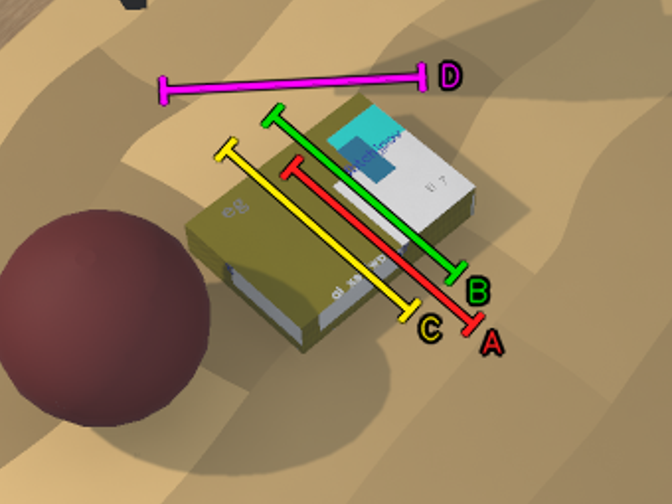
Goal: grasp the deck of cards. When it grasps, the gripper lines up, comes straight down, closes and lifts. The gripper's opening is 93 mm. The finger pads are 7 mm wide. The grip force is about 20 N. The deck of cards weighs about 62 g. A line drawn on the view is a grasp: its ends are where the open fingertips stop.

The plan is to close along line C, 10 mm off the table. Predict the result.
It's held firmly, and lifts cleanly.
